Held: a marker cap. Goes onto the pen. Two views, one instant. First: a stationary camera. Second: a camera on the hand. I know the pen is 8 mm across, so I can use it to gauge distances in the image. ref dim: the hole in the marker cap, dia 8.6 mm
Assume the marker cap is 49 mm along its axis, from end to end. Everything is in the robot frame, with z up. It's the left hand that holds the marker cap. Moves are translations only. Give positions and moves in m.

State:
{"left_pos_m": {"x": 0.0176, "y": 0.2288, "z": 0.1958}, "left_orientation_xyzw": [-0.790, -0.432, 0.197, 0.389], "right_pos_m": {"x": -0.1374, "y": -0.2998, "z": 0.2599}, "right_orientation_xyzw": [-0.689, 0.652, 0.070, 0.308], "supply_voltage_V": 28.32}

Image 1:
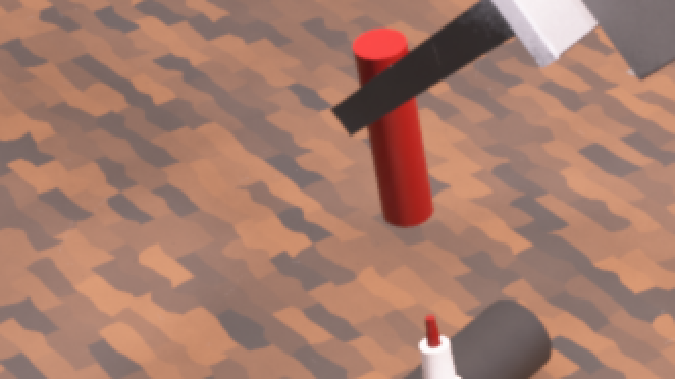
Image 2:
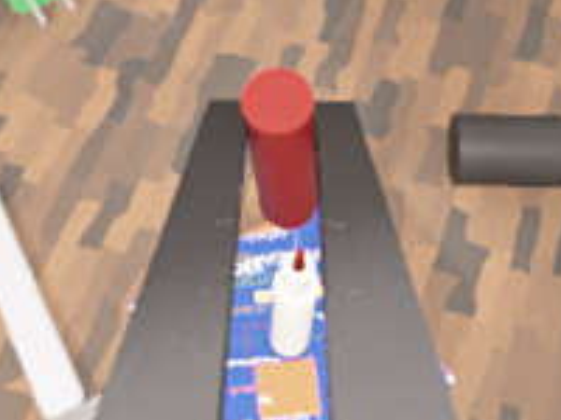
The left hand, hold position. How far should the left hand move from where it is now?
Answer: {"x": 0.0000, "y": 0.0000, "z": 0.0000}
